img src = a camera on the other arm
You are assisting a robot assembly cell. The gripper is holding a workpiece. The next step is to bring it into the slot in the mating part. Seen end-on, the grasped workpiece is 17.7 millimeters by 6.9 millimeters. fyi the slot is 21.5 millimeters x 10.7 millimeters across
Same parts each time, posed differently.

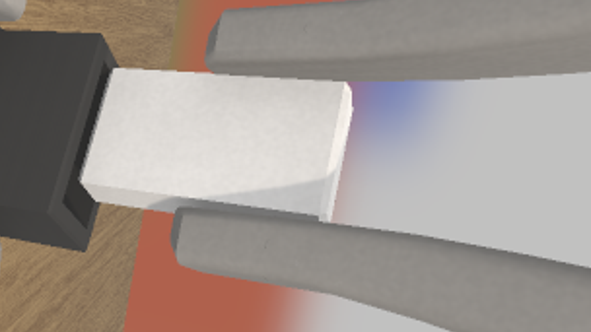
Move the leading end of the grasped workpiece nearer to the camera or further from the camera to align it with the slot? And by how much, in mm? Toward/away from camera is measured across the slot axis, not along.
nearer, 0.7 mm
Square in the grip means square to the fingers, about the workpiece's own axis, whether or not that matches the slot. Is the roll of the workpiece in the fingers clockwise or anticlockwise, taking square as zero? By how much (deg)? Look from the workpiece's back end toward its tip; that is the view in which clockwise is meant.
clockwise, 11°
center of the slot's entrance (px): [95, 146]
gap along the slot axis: 0.2 mm

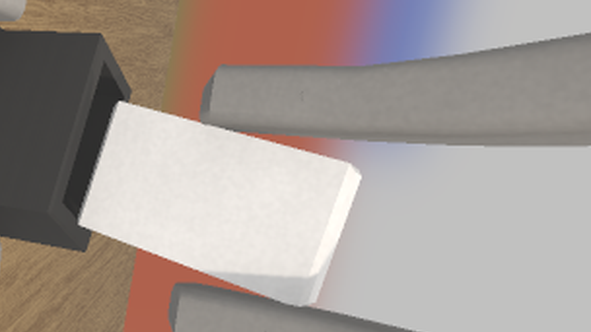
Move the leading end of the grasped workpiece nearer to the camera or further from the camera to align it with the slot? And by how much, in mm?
further, 0.2 mm
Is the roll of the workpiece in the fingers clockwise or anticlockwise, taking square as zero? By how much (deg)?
0°
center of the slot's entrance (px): [95, 146]
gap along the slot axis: 1.7 mm

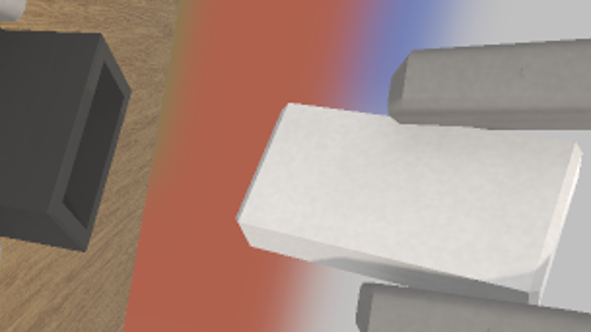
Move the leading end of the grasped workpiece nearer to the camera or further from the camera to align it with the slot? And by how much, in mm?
nearer, 1.9 mm
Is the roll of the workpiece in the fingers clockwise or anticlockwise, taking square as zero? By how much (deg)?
clockwise, 18°
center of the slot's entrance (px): [95, 146]
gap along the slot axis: 22.6 mm

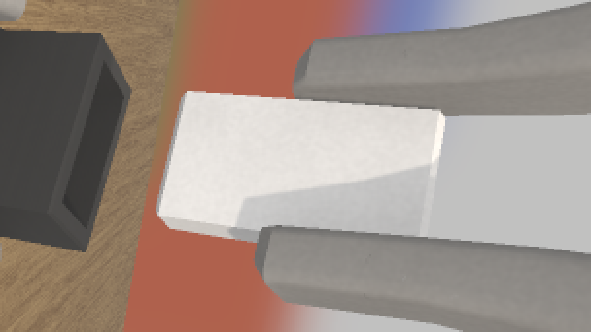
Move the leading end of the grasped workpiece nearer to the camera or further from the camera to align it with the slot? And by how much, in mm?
nearer, 2.8 mm
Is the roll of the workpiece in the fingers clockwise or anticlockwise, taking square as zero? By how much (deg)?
anticlockwise, 5°
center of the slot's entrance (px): [95, 146]
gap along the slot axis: 10.4 mm

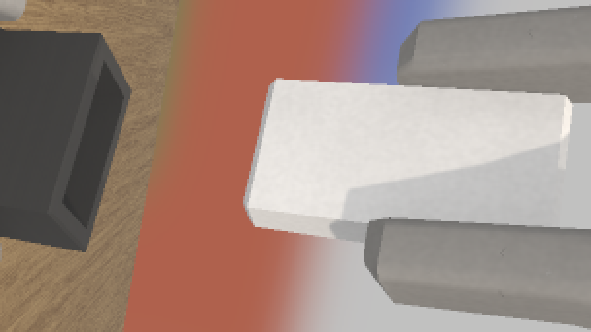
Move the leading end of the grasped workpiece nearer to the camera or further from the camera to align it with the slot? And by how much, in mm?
nearer, 0.9 mm
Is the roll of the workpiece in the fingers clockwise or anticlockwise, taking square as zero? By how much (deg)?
anticlockwise, 2°
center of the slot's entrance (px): [95, 146]
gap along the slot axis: 21.8 mm

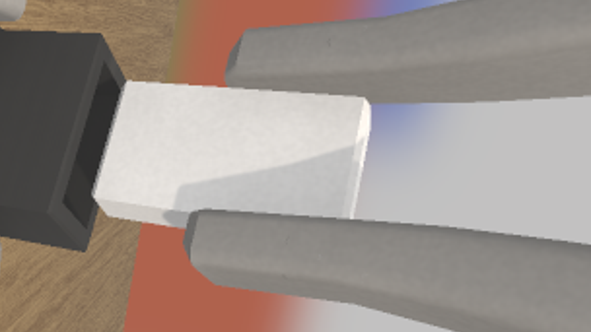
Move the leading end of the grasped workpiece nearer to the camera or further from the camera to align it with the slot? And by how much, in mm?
0.0 mm
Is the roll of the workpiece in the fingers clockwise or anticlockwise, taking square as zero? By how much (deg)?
0°
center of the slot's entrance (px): [95, 146]
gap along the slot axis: 2.5 mm

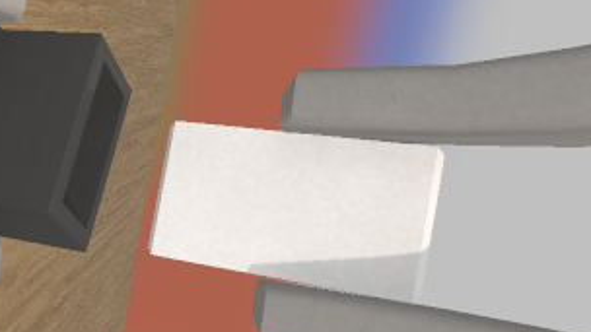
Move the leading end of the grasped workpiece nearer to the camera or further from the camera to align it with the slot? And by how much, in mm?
further, 0.4 mm
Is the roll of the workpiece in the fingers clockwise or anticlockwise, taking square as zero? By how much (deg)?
clockwise, 1°
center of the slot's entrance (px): [95, 146]
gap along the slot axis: 10.8 mm

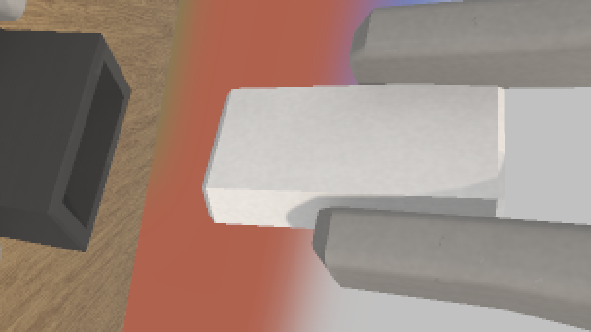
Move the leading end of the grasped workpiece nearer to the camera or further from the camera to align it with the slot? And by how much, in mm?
nearer, 1.6 mm
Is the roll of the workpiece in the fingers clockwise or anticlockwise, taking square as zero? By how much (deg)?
clockwise, 18°
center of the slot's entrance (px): [95, 146]
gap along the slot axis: 16.6 mm
